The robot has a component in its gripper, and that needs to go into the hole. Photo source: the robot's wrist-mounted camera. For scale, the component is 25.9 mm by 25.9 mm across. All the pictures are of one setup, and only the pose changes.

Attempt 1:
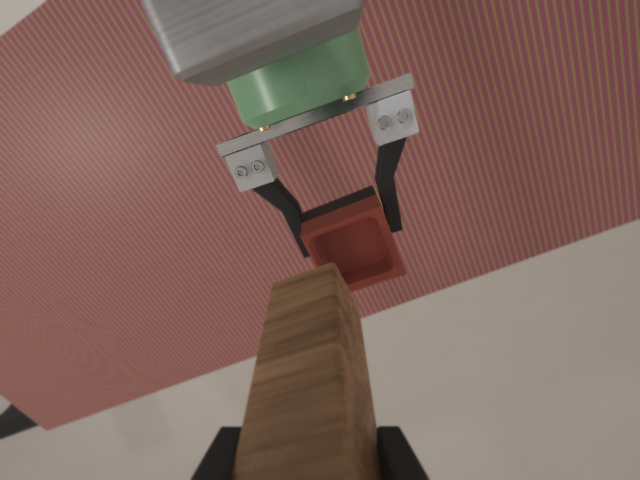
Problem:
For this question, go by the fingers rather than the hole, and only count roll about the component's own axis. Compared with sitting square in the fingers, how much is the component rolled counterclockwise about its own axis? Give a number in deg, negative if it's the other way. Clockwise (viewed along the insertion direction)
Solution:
25
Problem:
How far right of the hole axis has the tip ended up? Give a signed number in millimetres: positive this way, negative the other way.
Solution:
-17.1
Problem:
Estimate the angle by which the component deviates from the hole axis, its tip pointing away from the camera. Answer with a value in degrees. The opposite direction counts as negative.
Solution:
-2
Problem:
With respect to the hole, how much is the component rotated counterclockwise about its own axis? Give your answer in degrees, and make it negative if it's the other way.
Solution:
1
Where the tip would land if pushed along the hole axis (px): (317, 260)
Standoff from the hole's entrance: 25.8 mm

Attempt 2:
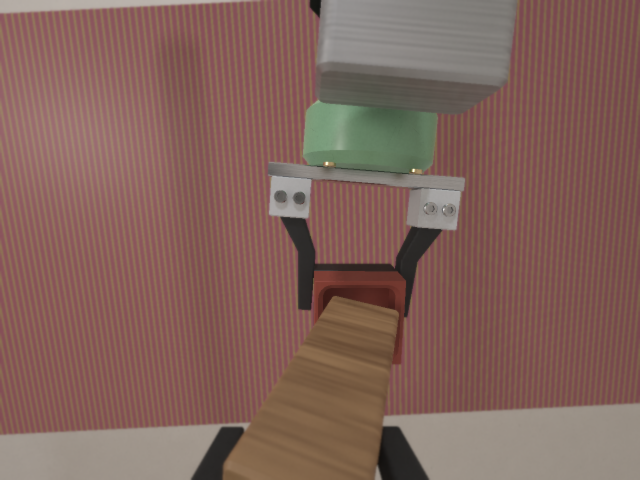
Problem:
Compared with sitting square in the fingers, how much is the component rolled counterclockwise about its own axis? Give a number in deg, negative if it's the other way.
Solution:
-6
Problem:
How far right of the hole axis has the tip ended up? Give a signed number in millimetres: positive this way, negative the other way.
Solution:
-0.4
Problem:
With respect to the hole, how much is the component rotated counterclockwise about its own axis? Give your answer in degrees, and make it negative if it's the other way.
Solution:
-6
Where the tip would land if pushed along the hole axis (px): (358, 324)
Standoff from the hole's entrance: 6.7 mm

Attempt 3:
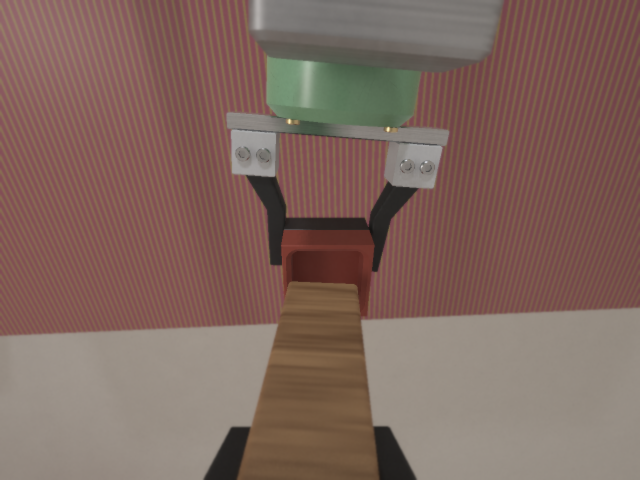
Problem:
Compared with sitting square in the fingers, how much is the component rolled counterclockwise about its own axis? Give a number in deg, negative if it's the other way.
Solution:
0
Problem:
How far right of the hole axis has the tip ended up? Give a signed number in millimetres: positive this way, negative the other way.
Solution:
-2.5
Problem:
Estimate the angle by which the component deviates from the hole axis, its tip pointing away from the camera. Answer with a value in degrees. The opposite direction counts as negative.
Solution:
6
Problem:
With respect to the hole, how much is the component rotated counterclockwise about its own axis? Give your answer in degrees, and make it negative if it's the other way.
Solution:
0
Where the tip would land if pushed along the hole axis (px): (321, 289)
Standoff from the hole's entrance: 13.2 mm

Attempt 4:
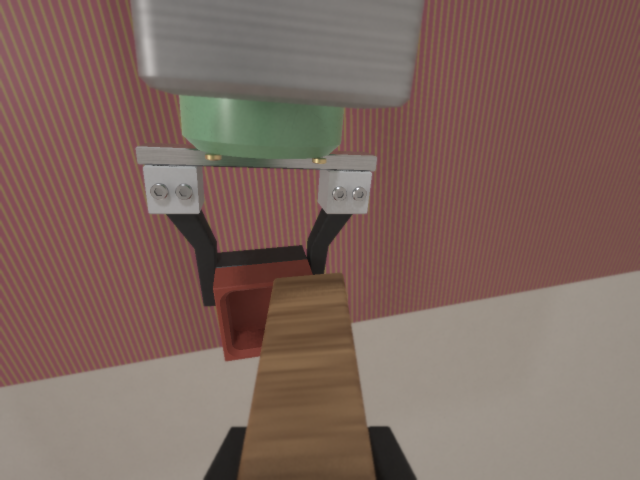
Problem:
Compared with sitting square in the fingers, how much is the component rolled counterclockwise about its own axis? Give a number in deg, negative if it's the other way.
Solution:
6
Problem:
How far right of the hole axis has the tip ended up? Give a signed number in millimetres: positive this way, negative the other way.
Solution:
18.3
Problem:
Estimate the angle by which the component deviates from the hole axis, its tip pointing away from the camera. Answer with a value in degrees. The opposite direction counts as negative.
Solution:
1
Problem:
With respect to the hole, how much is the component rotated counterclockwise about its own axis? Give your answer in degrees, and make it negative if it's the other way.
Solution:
6
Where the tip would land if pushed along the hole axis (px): (310, 297)
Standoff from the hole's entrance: 2.7 mm

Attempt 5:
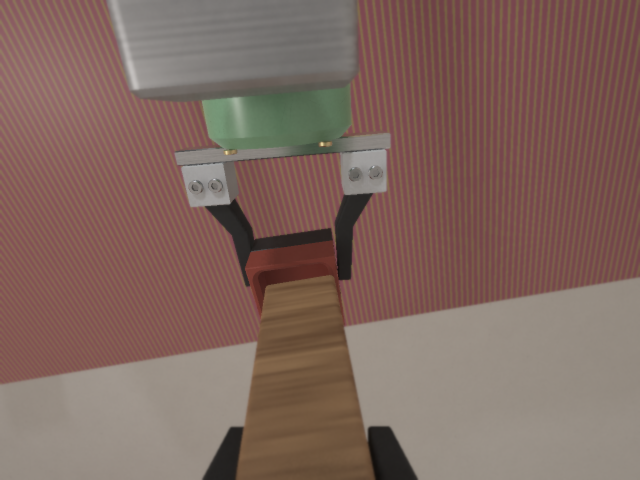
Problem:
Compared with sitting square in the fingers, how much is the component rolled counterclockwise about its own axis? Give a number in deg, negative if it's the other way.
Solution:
9
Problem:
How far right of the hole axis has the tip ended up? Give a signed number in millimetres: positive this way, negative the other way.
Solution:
3.2
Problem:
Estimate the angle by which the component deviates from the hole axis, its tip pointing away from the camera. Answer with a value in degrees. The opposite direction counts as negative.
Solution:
3
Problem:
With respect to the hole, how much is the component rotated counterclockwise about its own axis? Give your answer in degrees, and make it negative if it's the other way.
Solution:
0
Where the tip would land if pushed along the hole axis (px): (305, 287)
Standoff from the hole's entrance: 12.3 mm

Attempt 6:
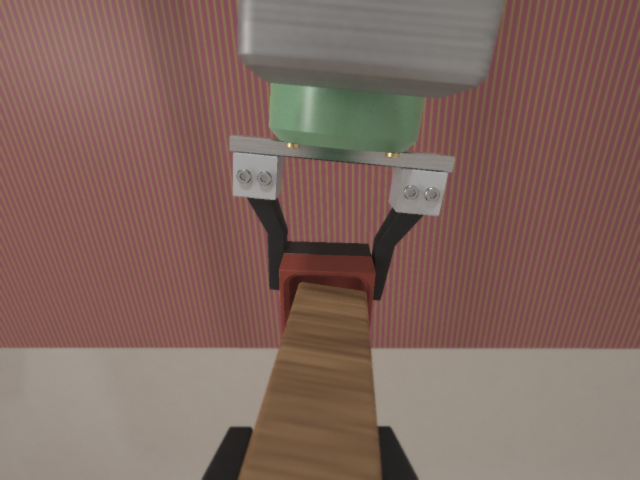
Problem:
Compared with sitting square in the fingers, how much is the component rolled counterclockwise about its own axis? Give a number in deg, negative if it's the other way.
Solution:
-6
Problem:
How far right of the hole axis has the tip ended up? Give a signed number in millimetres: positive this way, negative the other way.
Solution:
1.2
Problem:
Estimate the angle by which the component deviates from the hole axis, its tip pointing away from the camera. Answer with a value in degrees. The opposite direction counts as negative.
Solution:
3
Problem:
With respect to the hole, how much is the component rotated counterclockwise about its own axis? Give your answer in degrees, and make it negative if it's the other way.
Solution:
-5
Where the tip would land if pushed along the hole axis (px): (328, 308)
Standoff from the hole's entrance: 3.9 mm

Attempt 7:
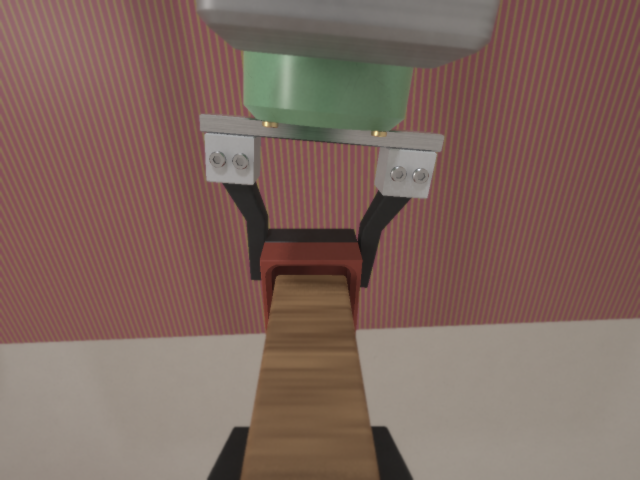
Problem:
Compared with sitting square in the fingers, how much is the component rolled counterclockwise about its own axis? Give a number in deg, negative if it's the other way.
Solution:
0
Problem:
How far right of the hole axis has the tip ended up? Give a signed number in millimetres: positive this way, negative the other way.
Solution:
0.0
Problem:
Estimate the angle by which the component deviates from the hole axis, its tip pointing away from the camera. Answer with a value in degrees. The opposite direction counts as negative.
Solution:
0
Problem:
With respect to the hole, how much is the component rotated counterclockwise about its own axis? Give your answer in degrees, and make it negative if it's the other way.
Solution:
0
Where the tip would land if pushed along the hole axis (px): (311, 301)
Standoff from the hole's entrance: 0.1 mm

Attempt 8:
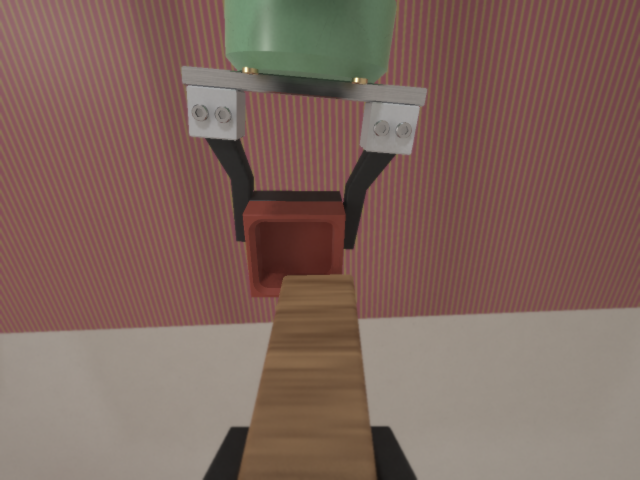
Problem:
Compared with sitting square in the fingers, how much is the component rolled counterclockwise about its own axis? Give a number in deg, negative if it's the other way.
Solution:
4
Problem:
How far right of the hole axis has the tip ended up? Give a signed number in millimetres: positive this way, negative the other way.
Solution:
9.7
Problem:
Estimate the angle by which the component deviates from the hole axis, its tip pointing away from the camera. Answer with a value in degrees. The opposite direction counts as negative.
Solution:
0
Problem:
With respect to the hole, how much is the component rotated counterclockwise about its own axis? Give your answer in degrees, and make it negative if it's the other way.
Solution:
4
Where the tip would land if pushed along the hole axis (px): (319, 290)
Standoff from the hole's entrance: 7.5 mm
